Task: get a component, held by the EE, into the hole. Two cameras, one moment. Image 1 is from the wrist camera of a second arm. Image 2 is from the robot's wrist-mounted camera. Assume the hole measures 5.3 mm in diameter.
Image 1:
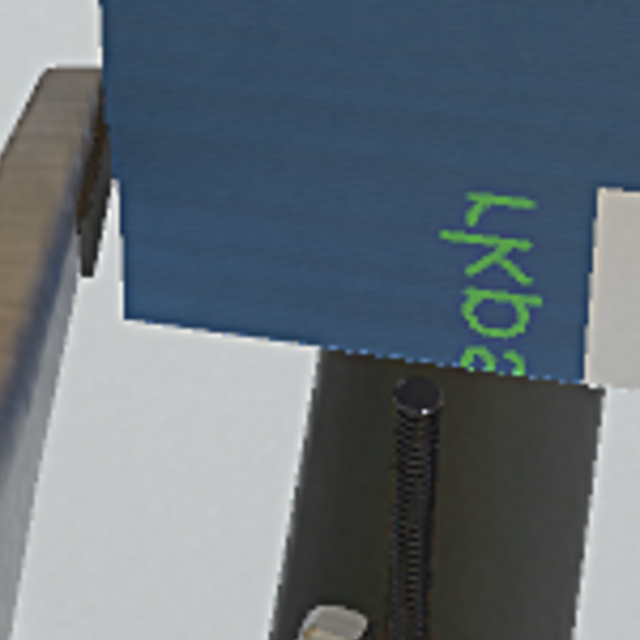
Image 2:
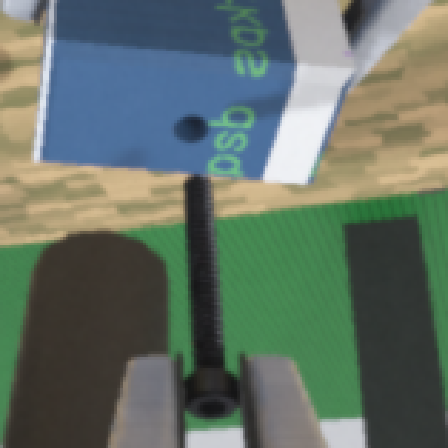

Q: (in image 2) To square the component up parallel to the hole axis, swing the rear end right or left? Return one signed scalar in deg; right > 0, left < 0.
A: +1

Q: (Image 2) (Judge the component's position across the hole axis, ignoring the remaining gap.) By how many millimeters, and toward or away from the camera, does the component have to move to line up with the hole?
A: 1.6 mm away from the camera.

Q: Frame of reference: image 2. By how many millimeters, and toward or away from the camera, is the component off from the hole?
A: 1.6 mm toward the camera.

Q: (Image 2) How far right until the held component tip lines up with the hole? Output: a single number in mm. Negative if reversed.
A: -0.2
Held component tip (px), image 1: (418, 392)
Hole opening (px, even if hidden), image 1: (427, 260)
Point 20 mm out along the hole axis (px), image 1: (420, 454)
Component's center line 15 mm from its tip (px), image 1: (412, 528)
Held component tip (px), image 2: (197, 182)
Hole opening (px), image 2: (191, 129)
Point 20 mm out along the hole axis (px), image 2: (200, 237)
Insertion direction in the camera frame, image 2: [-0.03, -0.68, 0.73]
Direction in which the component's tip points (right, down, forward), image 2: [-0.02, -0.69, 0.72]
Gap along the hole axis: 11.9 mm
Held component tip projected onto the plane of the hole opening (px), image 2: (192, 120)
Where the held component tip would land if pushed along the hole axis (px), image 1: (422, 273)
